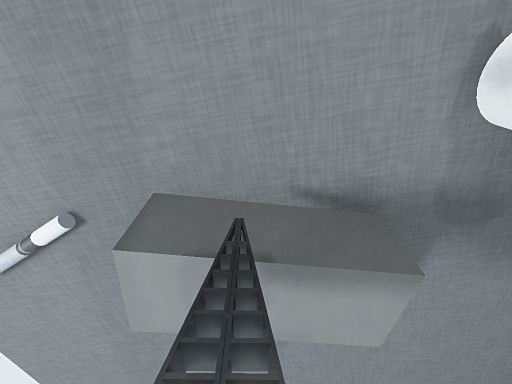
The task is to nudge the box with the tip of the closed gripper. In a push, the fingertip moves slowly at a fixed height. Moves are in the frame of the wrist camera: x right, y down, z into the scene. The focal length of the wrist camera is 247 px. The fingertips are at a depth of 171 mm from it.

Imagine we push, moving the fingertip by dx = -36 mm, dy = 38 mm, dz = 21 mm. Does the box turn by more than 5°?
Yes.
